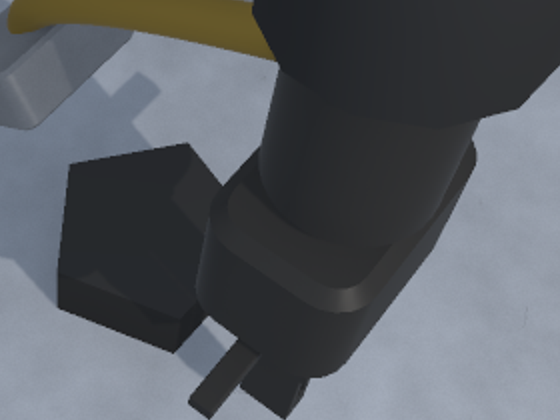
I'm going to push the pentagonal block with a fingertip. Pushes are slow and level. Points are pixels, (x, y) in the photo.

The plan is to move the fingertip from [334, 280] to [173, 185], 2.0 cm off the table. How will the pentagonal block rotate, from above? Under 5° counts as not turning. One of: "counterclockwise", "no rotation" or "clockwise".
counterclockwise
